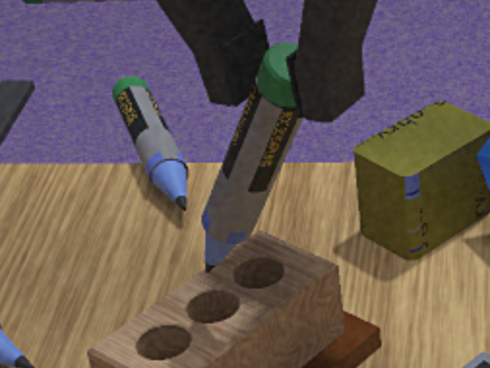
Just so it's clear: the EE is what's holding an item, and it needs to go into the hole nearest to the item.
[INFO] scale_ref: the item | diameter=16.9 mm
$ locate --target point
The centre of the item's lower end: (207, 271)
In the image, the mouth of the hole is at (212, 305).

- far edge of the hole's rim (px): (209, 289)
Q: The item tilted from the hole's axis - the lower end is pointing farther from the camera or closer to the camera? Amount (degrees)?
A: 21 degrees farther
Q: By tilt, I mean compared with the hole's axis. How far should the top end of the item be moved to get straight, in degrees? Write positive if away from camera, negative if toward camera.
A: +21°
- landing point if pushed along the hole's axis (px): (213, 307)
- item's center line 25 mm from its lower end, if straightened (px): (196, 210)
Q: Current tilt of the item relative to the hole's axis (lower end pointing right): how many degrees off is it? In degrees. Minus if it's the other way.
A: -18
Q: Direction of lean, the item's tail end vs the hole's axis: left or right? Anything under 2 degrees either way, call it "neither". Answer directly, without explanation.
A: right
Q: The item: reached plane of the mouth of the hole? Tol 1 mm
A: no
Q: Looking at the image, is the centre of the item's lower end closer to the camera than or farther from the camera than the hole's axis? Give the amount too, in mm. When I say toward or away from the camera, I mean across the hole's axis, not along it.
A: 1 mm closer
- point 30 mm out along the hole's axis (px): (200, 234)
